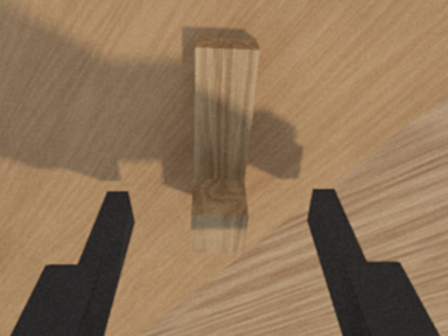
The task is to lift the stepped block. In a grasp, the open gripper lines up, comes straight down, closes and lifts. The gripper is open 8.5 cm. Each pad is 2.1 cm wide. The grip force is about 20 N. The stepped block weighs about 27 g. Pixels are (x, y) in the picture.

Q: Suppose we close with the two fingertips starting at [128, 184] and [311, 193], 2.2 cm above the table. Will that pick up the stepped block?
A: Yes.
